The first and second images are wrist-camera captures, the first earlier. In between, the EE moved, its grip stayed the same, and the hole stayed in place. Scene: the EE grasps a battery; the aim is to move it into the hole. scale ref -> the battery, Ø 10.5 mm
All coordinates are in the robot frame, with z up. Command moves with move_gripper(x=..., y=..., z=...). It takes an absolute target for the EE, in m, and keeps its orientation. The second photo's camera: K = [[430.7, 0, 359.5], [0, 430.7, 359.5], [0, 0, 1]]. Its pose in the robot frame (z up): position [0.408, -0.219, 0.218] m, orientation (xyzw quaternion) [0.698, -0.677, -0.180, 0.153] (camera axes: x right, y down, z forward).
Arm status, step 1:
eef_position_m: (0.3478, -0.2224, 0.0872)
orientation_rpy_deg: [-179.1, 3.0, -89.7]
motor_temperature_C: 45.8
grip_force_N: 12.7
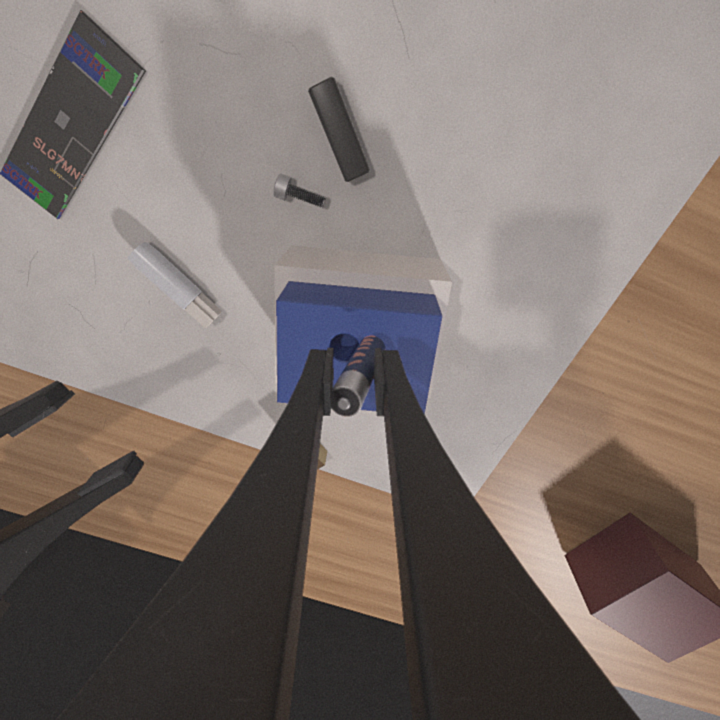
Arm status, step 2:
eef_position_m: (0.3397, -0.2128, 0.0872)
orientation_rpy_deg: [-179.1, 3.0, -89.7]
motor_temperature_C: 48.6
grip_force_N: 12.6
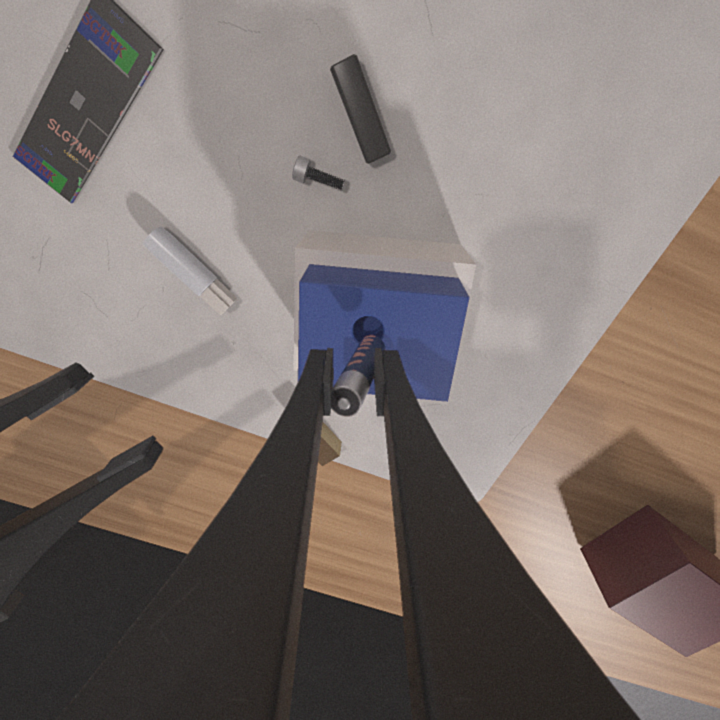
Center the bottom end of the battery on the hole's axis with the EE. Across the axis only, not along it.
move_gripper(x=0.3425, y=-0.2107, z=0.0872)
